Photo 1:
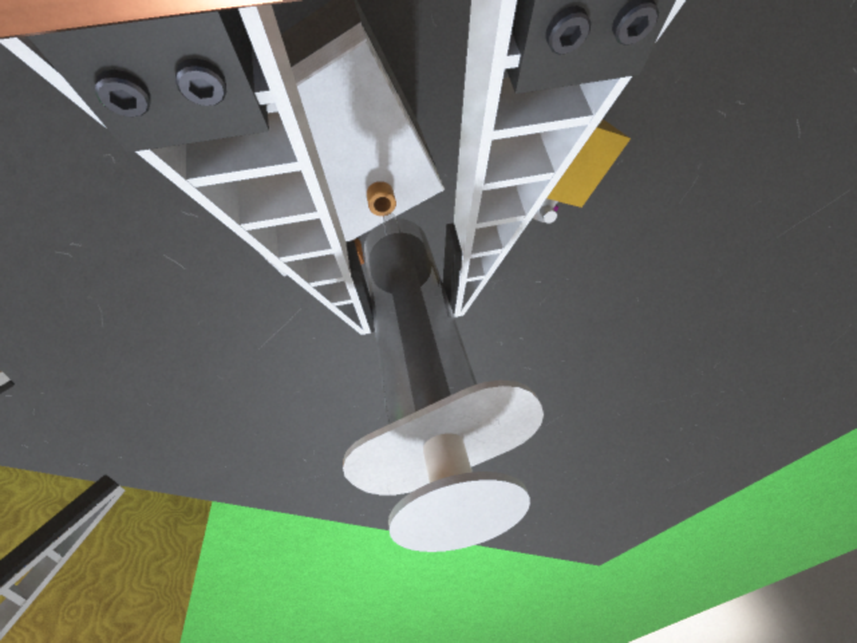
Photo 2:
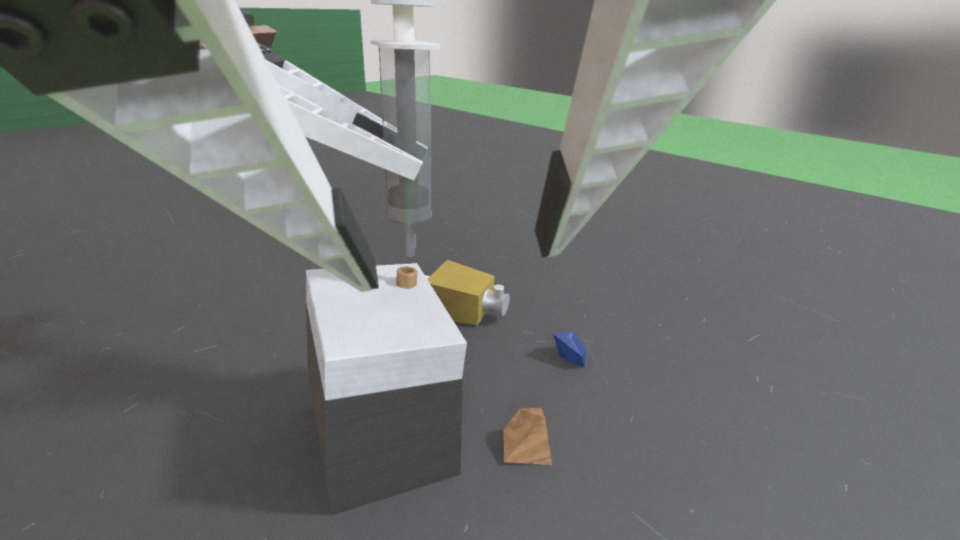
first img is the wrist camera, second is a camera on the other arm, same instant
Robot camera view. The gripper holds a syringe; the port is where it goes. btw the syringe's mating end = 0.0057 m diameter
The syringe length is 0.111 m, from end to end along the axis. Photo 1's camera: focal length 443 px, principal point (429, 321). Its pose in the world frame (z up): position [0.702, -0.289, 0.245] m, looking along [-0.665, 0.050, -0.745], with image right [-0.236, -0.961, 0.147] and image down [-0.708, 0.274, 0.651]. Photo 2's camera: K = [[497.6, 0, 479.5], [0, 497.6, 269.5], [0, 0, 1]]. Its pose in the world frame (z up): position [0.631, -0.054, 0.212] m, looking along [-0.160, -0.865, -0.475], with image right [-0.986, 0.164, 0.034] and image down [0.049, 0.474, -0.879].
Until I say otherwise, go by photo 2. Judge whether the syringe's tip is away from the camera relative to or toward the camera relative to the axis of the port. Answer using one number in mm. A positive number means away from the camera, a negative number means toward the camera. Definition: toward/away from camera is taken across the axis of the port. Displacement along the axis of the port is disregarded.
1
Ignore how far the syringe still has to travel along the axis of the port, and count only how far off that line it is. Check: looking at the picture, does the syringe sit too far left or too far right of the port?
Too far right
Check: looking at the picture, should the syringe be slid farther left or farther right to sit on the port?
Farther left
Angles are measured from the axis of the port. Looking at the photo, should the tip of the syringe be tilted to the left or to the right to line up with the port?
To the left.
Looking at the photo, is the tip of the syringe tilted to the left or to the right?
To the right.
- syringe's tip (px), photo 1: (389, 218)
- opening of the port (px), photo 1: (382, 204)
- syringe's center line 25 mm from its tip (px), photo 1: (398, 255)
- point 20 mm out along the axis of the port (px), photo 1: (389, 235)
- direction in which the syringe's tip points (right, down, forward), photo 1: [-0.18, -0.65, 0.74]
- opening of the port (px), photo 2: (407, 270)
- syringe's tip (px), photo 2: (410, 255)
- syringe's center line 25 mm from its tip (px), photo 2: (409, 207)
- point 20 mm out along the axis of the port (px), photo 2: (409, 233)
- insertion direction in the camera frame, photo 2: [-0.13, 0.89, 0.44]
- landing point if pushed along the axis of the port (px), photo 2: (409, 269)
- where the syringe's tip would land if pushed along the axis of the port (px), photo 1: (386, 206)
